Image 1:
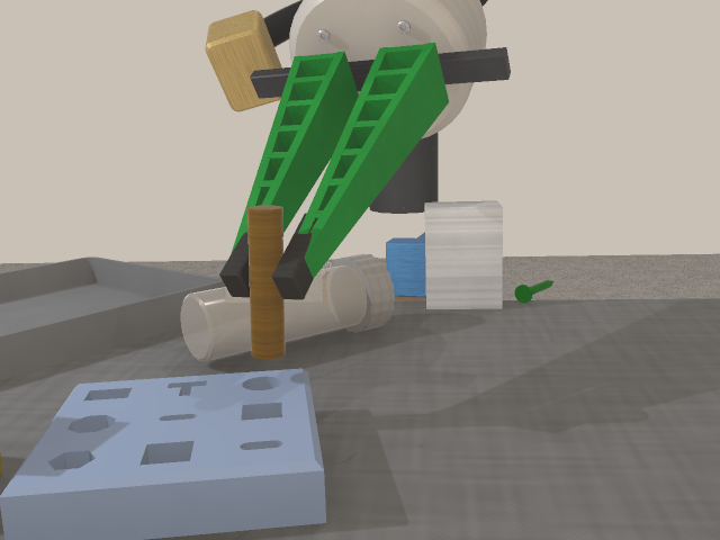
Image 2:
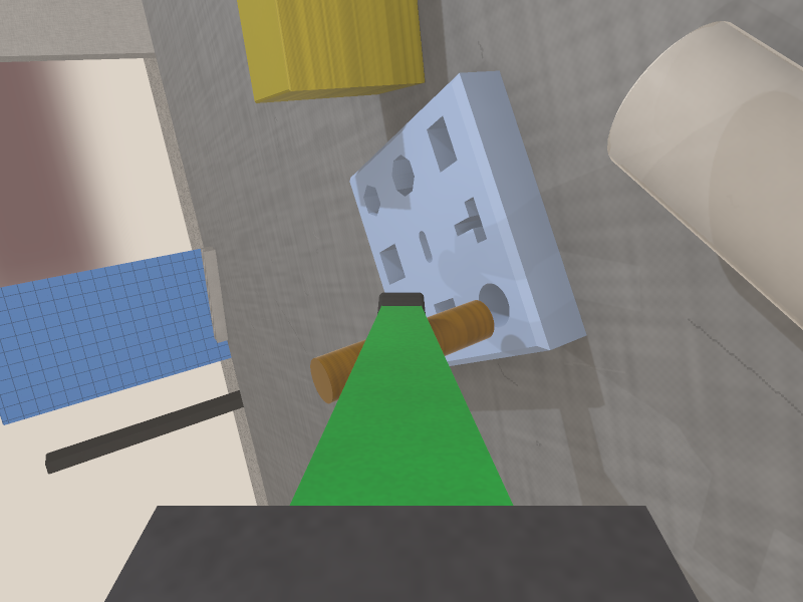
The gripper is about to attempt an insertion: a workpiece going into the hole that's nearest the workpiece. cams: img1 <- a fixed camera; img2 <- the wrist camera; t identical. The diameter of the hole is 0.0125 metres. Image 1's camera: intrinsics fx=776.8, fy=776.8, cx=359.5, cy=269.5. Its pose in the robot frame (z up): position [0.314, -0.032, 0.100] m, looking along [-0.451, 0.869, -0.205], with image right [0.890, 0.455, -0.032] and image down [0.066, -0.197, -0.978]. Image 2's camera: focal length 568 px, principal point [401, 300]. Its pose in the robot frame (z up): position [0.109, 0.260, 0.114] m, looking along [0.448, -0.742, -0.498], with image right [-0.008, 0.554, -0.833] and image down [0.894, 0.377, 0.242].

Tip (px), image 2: [480, 319]
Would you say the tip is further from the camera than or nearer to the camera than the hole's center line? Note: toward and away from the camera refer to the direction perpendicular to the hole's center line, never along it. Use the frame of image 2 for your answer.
Nearer
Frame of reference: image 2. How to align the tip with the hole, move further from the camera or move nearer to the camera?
Further
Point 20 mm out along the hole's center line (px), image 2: [435, 324]
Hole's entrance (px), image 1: [262, 383]
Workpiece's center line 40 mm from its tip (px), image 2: [346, 371]
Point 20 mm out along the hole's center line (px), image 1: [258, 321]
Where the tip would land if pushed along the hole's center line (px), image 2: [504, 311]
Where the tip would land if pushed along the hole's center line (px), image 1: [269, 379]
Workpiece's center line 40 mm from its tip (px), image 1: [265, 228]
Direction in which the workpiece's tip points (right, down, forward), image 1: [0.00, 0.98, 0.21]
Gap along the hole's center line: 8.4 mm
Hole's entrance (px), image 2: [493, 305]
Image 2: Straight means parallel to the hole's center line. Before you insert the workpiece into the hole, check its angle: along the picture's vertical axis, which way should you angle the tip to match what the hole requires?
Down
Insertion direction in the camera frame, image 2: [0.83, -0.24, 0.50]
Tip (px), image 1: [268, 353]
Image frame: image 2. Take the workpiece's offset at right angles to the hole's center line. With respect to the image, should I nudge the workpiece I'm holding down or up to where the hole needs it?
up
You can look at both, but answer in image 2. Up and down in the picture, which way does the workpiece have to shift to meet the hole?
Up
